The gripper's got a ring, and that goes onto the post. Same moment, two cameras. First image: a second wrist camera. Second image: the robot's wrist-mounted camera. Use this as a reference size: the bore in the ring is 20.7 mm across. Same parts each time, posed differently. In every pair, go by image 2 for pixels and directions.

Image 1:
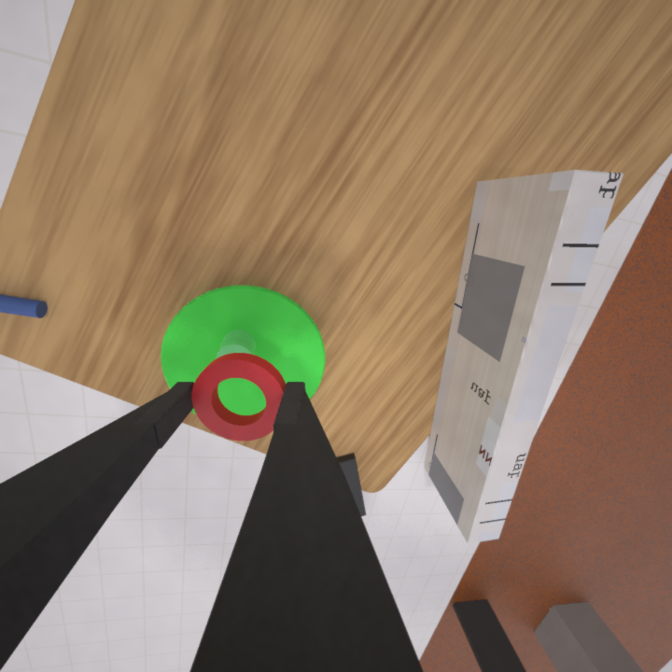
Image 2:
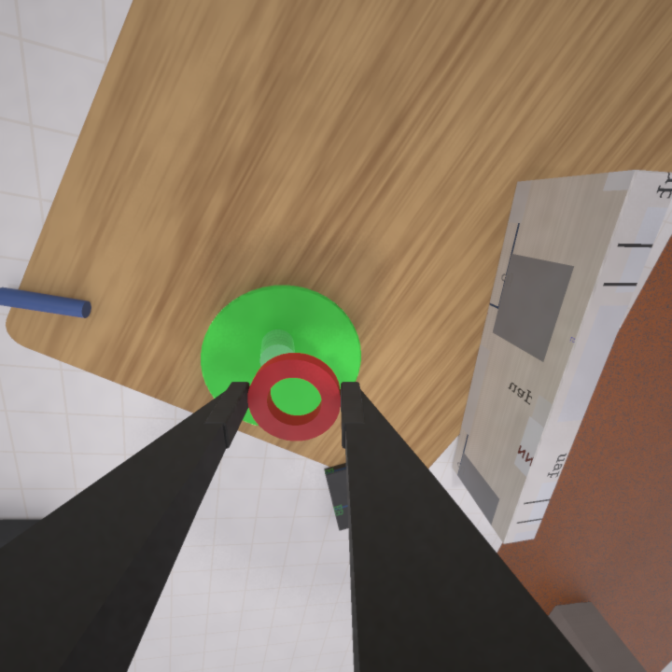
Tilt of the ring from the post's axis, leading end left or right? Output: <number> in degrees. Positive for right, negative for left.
10
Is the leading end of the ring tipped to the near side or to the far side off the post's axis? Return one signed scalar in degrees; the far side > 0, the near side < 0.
3
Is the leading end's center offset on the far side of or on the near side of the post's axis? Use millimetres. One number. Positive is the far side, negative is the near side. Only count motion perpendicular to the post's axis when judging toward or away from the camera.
-0.2
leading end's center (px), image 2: (296, 393)

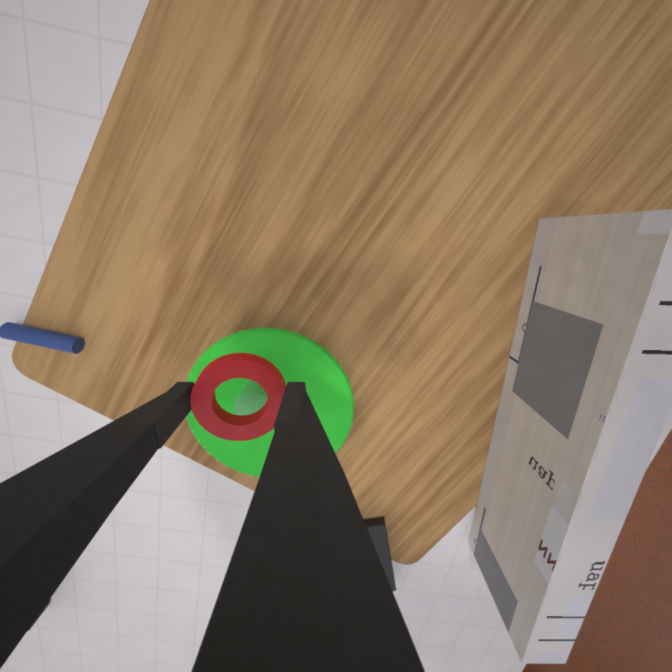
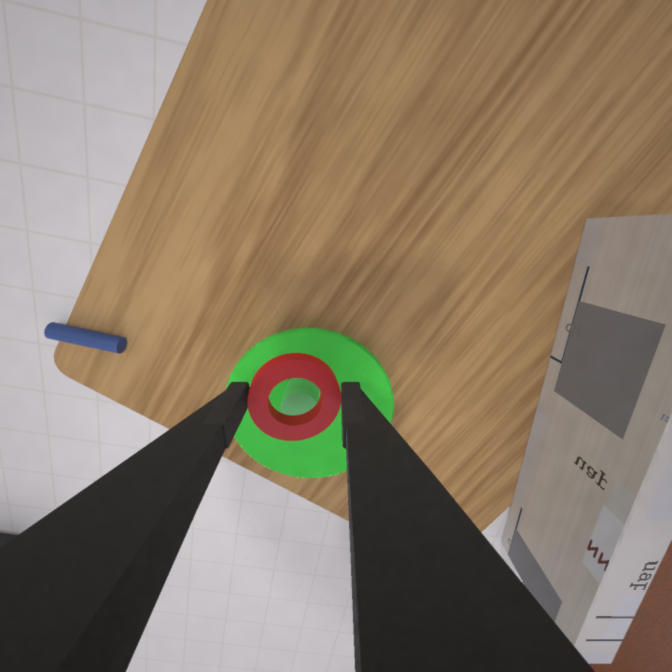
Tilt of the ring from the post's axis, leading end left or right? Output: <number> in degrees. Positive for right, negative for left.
-9
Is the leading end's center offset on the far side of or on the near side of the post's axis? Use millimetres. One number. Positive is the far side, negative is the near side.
-14.4
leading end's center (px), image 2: (294, 393)

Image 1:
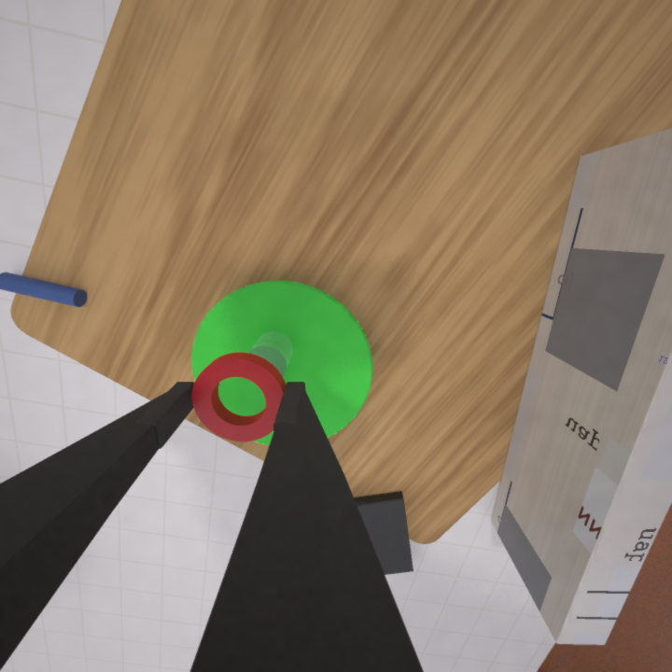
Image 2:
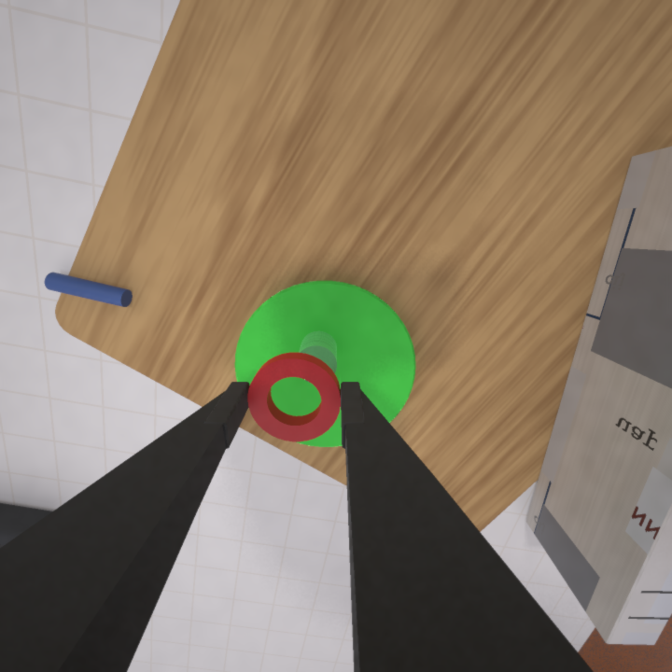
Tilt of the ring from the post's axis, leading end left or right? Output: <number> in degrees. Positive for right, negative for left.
1
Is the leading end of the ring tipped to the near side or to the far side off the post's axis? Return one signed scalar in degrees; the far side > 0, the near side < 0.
1
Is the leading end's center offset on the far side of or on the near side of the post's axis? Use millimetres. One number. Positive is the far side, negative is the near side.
10.1
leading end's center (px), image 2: (296, 393)

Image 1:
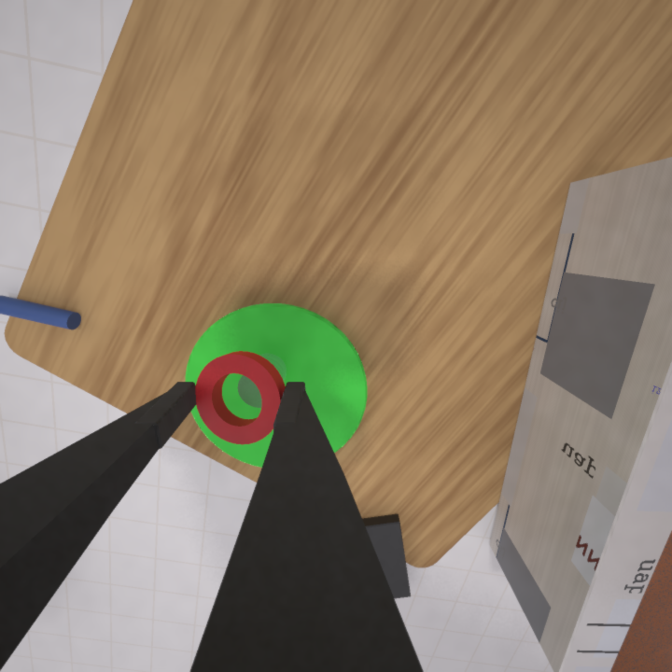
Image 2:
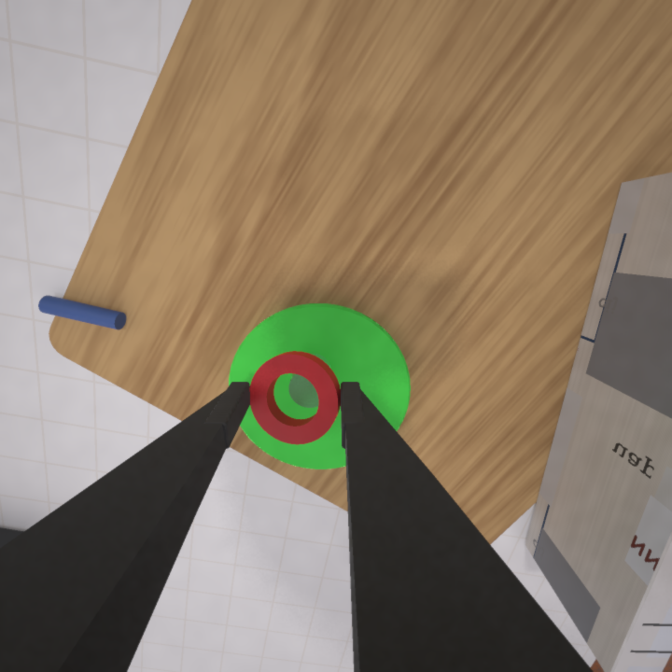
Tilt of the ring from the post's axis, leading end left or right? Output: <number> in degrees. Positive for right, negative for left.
14
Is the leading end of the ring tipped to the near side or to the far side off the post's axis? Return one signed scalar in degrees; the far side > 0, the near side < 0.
6
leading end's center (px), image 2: (298, 394)

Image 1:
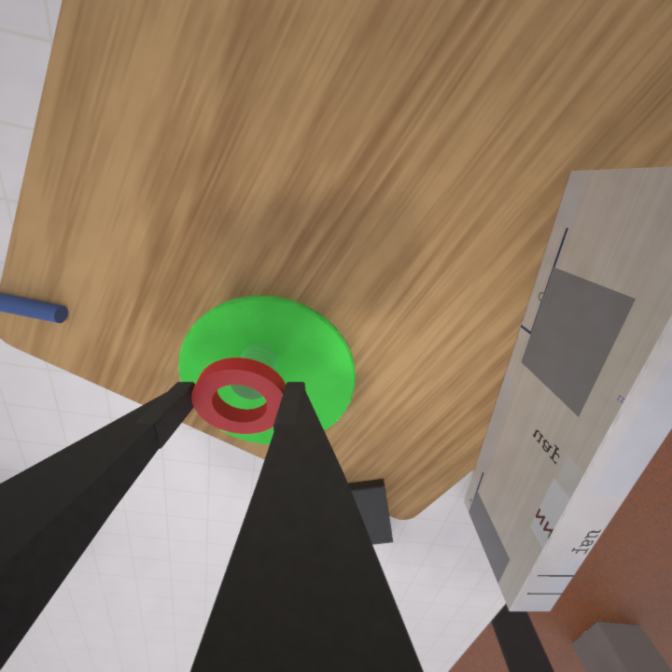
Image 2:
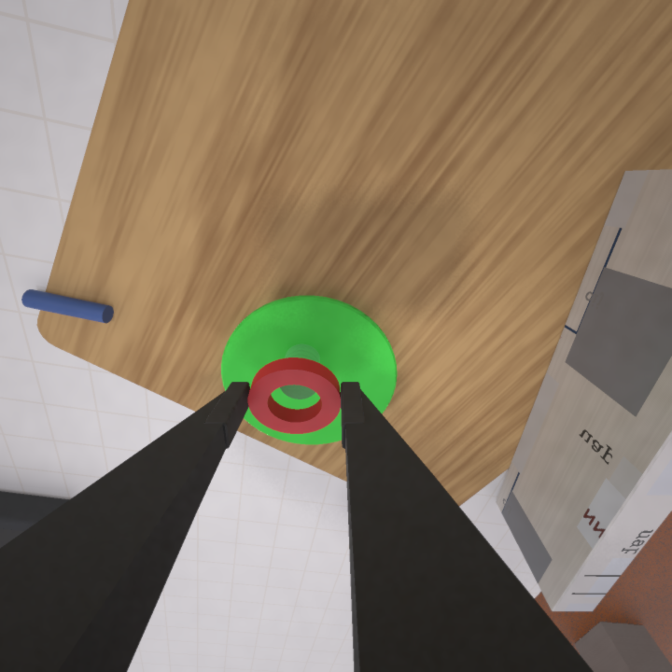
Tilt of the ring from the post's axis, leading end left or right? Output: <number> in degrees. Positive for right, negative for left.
-2
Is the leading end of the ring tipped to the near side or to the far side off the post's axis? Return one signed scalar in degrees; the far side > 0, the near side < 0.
-8
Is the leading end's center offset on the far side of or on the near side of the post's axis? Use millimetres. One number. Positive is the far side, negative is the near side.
-2.6
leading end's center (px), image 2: (296, 391)
